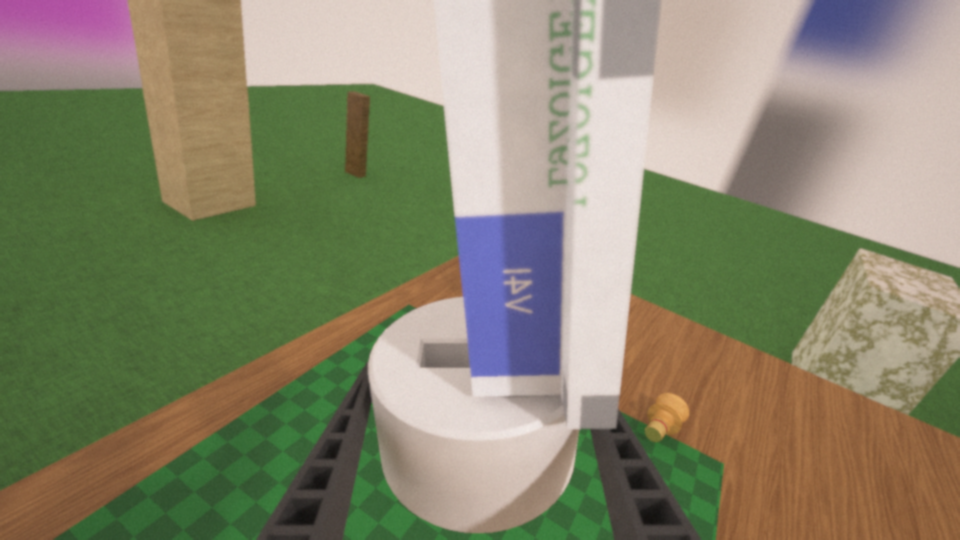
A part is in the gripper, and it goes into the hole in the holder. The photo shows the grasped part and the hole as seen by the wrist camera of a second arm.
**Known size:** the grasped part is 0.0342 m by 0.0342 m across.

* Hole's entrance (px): (479, 352)
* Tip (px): (537, 382)
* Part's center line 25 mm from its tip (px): (536, 305)
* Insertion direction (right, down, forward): [0.00, 0.88, 0.48]
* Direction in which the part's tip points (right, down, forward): [0.07, 0.87, 0.48]
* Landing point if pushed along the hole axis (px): (536, 386)
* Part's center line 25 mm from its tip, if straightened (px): (543, 305)
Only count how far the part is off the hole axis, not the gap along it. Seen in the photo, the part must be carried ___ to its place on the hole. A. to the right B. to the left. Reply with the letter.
B
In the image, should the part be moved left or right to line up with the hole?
Left
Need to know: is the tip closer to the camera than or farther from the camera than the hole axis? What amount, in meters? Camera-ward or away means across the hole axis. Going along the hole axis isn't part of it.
0.0133 m closer
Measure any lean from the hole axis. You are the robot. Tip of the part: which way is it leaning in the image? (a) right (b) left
a
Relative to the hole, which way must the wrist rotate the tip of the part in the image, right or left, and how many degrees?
Left, 4 degrees
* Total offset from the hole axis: 0.0214 m
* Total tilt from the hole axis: 4°
